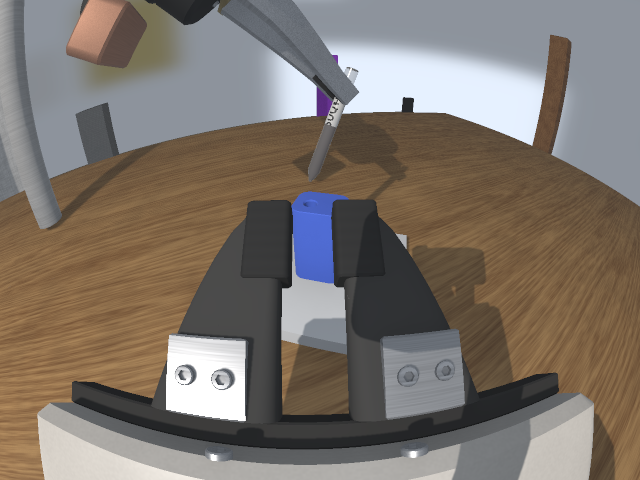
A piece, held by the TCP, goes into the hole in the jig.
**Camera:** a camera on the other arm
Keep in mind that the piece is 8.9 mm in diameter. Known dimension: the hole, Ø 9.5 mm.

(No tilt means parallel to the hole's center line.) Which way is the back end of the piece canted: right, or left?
It's canted right.

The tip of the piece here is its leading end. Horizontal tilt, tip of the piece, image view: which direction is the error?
Left

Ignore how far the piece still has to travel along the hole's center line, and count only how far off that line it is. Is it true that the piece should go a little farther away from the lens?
No

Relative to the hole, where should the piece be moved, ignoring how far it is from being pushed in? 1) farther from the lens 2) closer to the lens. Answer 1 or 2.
2

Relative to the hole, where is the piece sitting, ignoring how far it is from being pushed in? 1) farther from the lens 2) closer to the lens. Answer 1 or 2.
1

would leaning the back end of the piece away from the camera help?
no
